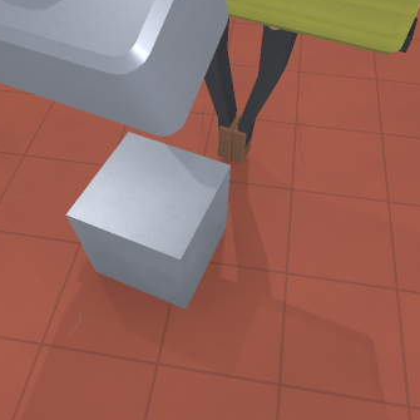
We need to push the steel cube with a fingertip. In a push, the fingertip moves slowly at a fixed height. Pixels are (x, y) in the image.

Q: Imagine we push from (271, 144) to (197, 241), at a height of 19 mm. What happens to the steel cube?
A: It slides, and turns clockwise by about 30° (seen from above).
